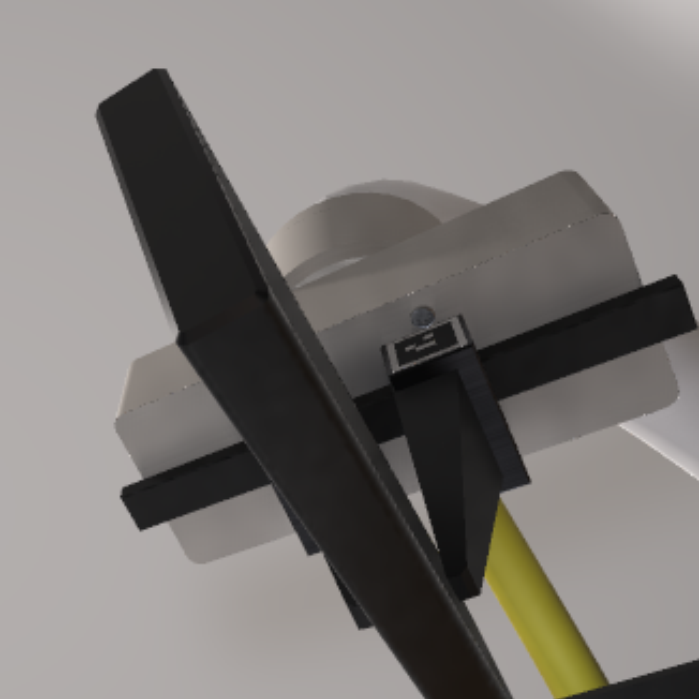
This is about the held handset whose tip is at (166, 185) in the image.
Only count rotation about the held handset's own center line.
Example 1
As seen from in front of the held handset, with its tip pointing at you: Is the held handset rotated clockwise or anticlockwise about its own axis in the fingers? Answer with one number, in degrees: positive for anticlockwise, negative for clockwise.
7

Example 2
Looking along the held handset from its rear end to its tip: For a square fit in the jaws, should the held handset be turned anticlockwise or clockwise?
anticlockwise

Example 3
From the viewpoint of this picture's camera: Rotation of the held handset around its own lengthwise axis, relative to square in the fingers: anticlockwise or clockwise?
anticlockwise

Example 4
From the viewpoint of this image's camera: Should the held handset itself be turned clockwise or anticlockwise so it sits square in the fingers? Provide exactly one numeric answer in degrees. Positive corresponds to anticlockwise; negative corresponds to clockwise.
-7
